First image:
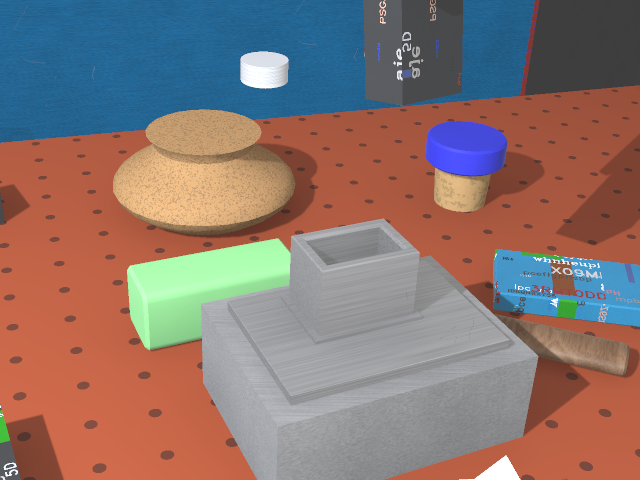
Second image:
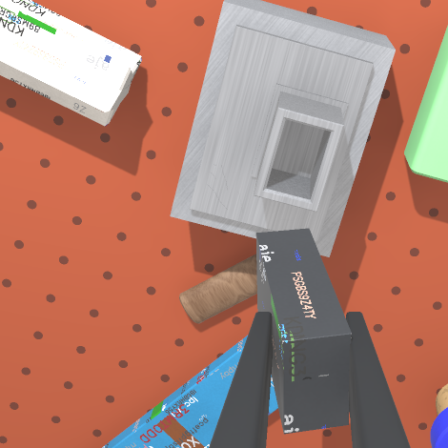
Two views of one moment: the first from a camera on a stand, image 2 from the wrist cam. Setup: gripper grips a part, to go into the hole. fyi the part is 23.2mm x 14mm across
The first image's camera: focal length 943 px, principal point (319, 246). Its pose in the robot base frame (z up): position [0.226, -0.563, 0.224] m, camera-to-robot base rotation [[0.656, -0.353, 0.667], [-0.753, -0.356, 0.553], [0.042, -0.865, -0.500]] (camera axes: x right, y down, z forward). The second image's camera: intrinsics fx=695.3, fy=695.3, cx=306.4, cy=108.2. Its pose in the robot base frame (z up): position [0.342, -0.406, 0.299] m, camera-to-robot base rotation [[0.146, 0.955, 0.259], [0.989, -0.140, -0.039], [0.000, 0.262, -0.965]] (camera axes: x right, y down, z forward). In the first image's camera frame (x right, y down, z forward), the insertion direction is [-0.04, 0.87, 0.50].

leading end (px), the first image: (414, 96)
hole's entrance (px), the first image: (354, 243)
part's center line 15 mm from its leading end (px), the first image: (413, 40)
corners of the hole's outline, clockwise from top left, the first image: (306, 238), (379, 224), (404, 247), (328, 263)
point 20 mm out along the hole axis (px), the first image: (359, 181)
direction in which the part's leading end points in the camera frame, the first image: [0.04, 0.94, 0.33]
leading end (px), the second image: (282, 269)
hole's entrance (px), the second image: (298, 161)
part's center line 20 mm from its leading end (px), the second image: (296, 313)
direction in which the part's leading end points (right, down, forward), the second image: [-0.19, -0.31, 0.93]
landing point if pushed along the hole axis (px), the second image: (287, 205)
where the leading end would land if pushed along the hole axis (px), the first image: (400, 232)
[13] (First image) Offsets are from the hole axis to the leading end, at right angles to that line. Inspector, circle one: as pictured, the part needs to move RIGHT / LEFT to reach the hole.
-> Left
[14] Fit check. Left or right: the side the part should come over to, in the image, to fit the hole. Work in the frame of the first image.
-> Left
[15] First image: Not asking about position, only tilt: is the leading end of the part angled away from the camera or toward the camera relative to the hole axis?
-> toward
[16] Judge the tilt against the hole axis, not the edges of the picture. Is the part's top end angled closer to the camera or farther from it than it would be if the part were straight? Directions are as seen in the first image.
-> It's angled farther from the camera.
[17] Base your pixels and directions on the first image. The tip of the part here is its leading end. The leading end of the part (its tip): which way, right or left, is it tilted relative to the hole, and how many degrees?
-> Right, 5°
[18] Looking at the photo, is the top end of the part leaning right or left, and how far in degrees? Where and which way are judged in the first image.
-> Left, 5°
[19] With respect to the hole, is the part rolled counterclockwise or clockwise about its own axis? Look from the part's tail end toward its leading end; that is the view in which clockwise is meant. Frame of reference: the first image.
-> counterclockwise
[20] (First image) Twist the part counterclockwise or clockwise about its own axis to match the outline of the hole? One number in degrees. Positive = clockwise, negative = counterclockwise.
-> 16
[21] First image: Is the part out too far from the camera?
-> Yes
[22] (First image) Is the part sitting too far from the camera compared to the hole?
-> Yes
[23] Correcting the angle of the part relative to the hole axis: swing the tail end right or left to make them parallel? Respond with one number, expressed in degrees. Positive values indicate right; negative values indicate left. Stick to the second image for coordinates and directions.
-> -11
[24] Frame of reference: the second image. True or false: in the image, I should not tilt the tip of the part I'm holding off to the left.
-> True
